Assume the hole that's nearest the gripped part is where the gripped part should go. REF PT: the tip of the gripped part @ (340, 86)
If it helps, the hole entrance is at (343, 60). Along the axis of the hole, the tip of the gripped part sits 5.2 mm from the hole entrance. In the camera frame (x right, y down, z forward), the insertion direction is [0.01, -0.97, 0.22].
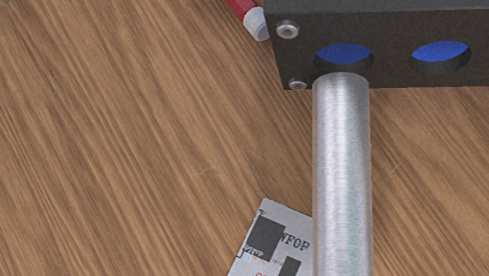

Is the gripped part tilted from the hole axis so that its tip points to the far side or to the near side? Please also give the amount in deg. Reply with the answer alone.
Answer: Near side, 1.2°

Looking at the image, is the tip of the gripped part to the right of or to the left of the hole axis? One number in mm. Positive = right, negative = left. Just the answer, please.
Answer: -0.9

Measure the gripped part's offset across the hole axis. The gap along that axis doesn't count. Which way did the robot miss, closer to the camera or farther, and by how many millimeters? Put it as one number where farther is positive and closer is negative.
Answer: +5.6 mm

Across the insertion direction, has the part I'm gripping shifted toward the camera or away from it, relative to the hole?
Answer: It has shifted away from the camera.

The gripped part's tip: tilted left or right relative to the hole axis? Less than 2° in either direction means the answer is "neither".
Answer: neither

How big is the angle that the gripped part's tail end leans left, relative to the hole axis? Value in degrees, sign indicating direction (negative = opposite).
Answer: -0.6

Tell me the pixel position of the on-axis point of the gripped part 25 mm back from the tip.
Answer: (341, 165)

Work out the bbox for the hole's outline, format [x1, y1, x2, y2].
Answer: [313, 43, 373, 76]

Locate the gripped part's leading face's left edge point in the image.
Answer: (312, 87)

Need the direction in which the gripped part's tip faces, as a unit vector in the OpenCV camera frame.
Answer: [0.00, -0.98, 0.21]

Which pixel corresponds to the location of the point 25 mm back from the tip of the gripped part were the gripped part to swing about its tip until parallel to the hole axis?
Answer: (340, 164)

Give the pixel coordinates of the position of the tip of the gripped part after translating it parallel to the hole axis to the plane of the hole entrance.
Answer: (340, 71)
